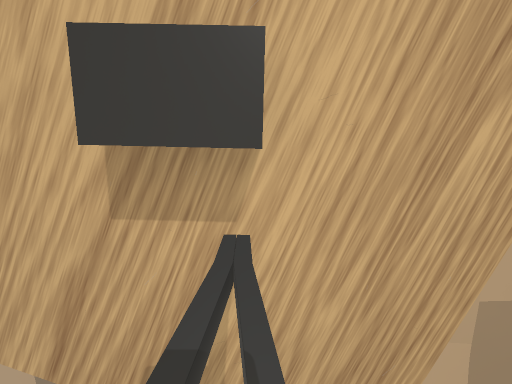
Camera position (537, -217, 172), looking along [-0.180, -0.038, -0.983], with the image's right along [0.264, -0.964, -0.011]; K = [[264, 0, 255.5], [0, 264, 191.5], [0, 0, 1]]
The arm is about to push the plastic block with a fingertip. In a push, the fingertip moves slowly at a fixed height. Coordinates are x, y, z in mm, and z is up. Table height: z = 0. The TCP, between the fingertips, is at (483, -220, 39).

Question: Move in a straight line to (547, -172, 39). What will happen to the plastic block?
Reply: It slides along with almost no turn.

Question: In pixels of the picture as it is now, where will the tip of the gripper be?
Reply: (175, 97)

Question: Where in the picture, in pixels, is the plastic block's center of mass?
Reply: (184, 97)

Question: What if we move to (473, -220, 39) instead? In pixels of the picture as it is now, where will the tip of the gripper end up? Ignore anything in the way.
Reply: (232, 261)
